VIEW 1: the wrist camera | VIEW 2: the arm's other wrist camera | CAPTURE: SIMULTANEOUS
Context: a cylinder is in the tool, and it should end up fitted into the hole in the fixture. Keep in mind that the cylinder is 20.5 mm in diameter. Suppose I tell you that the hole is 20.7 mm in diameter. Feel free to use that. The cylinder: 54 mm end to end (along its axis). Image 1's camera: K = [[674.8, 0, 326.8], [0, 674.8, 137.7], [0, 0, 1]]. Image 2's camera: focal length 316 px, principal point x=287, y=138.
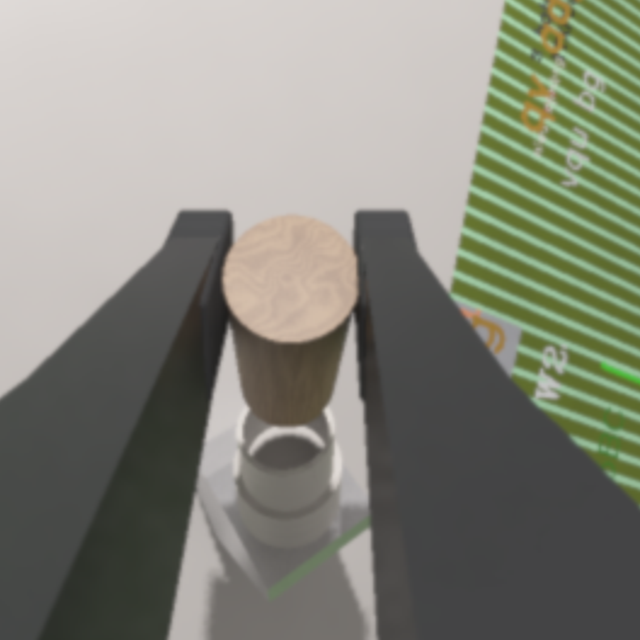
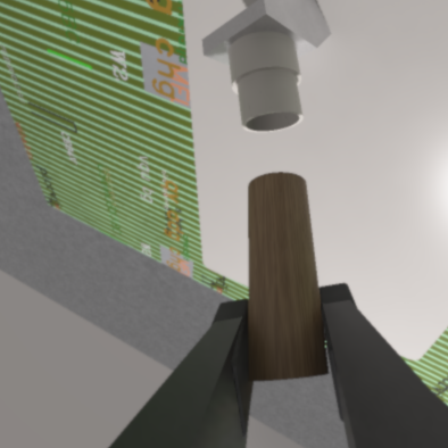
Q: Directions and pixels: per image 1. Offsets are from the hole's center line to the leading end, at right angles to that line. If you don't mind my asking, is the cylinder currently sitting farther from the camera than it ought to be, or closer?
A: closer
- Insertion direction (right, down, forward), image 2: [-0.15, -0.95, 0.27]
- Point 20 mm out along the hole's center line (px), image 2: x=280, y=174
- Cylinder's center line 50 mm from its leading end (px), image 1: x=291, y=284
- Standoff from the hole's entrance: 24.6 mm
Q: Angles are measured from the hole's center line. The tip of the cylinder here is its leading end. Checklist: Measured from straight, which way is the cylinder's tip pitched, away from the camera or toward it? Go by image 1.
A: The tip is pitched 20° away from the camera.
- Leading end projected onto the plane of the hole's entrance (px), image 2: x=267, y=120
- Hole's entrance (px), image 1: x=285, y=427
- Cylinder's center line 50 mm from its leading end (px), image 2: x=288, y=360
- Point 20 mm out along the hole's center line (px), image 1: x=282, y=376
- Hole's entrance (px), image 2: x=272, y=122
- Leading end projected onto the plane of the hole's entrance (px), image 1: x=291, y=441
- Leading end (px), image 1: x=288, y=377
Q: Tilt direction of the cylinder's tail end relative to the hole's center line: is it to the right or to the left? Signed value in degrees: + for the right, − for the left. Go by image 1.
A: 1
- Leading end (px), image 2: x=277, y=186
